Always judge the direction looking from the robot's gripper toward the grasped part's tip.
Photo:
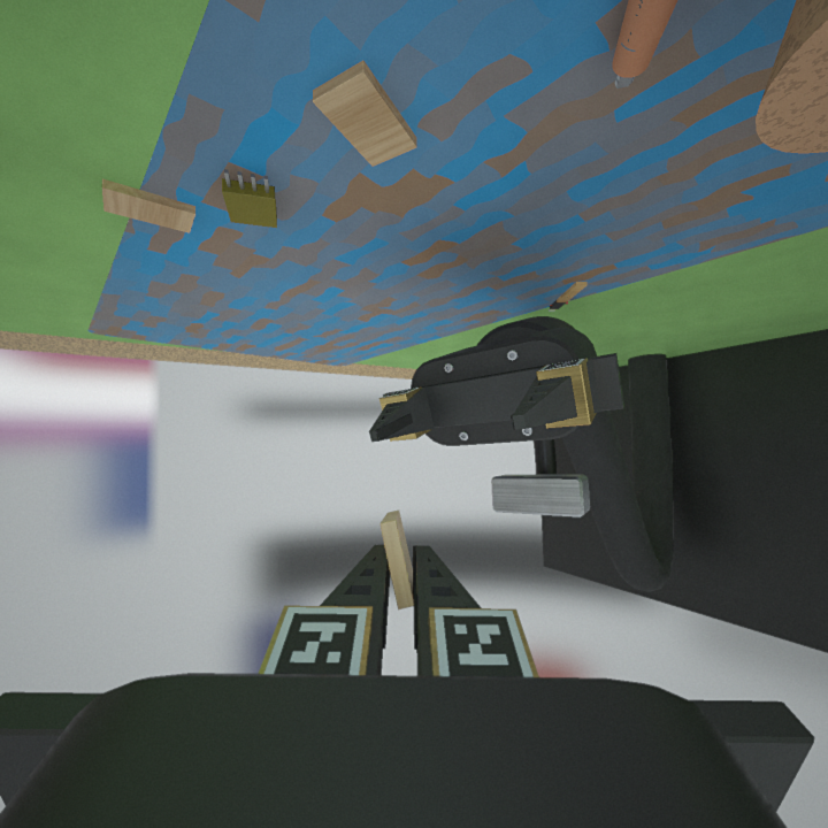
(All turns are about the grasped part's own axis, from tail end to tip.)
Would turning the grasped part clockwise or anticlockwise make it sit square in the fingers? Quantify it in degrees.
clockwise, 14°
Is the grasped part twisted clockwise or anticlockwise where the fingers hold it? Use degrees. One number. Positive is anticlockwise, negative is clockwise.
14
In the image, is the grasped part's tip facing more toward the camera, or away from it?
away
